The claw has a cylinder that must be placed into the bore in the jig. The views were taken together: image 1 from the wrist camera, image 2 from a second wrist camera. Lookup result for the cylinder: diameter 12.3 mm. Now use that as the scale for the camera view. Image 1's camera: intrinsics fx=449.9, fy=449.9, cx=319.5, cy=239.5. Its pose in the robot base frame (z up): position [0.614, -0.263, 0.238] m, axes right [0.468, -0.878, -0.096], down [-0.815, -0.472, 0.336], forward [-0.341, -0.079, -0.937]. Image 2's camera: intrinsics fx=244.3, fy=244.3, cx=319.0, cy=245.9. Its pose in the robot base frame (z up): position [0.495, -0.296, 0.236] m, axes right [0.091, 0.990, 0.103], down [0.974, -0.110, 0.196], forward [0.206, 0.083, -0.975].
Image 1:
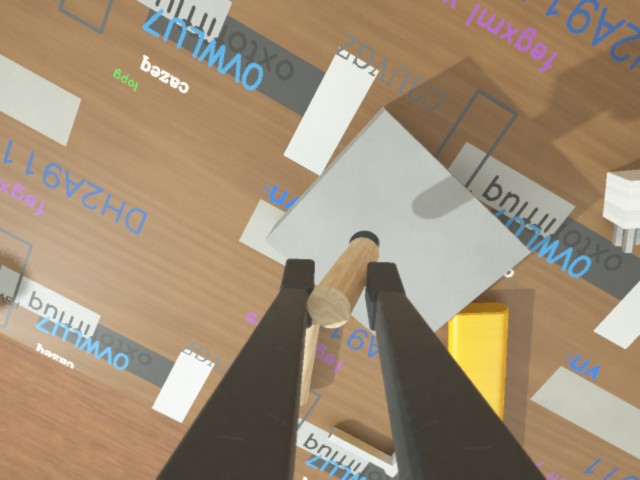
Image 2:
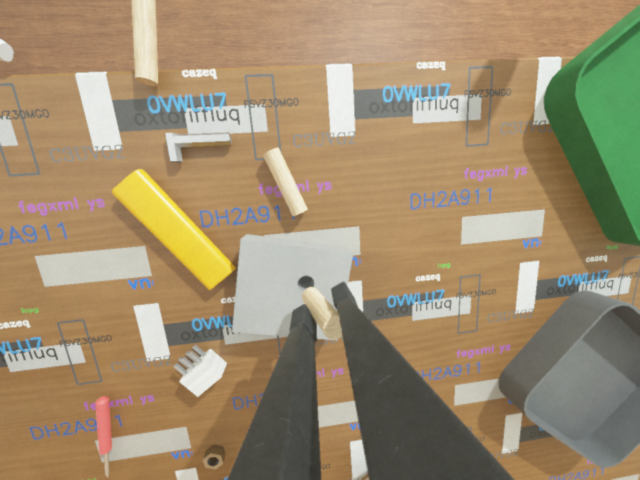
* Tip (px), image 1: (363, 253)
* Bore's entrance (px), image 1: (364, 245)
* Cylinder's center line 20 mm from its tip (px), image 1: (351, 272)
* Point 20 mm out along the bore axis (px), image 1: (364, 264)
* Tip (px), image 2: (310, 296)
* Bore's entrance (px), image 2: (306, 283)
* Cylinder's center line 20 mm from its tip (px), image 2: (319, 307)
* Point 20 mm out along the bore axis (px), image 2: (307, 294)
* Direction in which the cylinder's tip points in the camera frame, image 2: [-0.28, -0.12, 0.95]
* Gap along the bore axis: 17.7 mm
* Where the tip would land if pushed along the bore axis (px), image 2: (309, 286)
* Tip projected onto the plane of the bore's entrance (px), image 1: (363, 237)
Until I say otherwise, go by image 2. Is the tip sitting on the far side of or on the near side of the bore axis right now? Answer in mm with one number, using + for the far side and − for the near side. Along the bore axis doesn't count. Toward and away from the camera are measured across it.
2.7
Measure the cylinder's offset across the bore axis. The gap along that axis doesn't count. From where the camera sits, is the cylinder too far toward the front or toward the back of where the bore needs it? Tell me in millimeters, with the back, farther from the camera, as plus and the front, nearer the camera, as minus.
+2.7 mm
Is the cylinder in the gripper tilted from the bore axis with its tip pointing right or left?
Left
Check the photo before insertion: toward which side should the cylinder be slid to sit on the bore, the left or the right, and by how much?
The left, 1.9 mm
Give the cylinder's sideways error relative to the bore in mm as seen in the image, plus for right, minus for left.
+1.9 mm
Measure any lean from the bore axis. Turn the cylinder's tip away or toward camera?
toward
